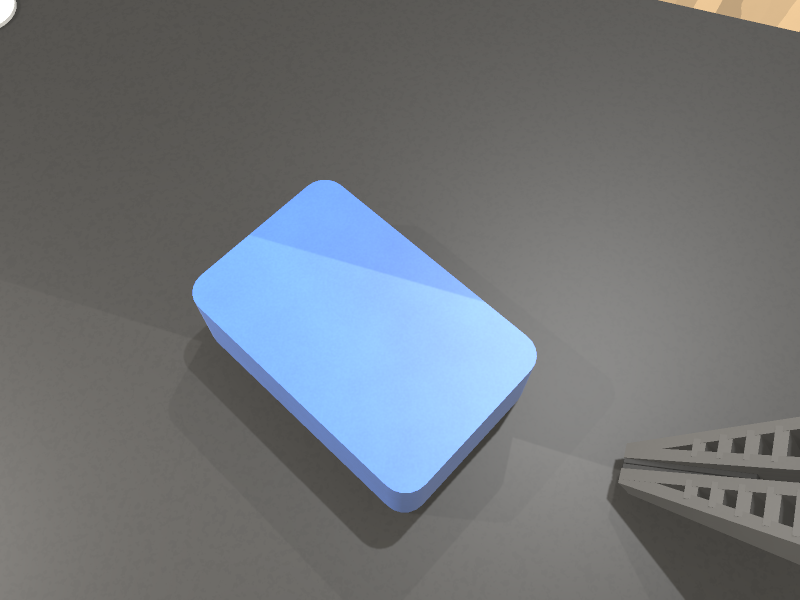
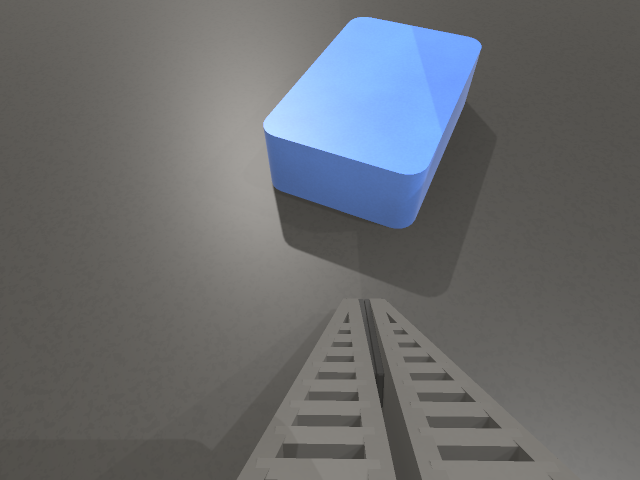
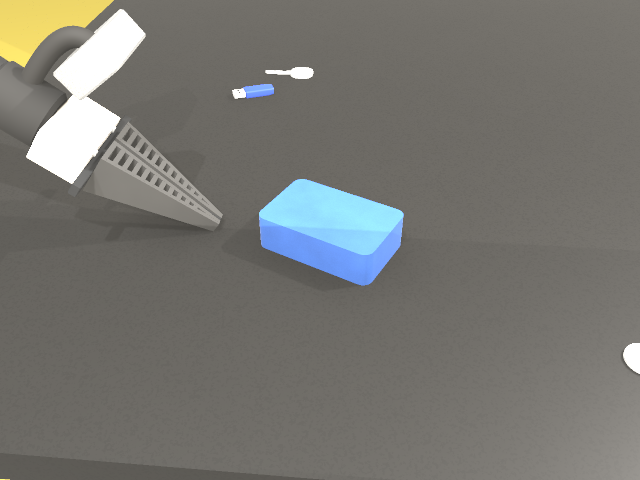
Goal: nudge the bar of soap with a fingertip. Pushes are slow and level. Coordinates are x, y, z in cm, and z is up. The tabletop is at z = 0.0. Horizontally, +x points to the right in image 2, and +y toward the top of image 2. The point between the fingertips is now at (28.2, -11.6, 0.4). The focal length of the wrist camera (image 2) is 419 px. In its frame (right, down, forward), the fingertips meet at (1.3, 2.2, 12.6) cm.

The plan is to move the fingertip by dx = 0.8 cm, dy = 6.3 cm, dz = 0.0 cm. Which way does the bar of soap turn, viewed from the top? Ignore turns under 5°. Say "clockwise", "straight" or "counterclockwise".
straight
